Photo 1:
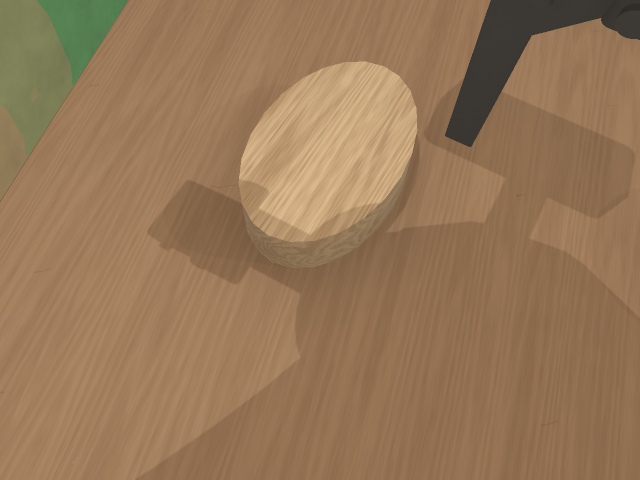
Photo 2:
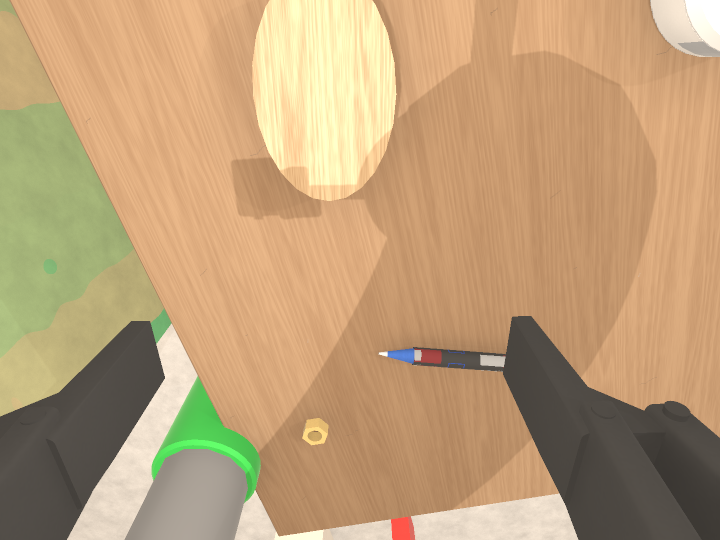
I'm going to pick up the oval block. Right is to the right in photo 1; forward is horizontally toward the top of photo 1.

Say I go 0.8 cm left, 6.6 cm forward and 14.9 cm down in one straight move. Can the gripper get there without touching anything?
No.
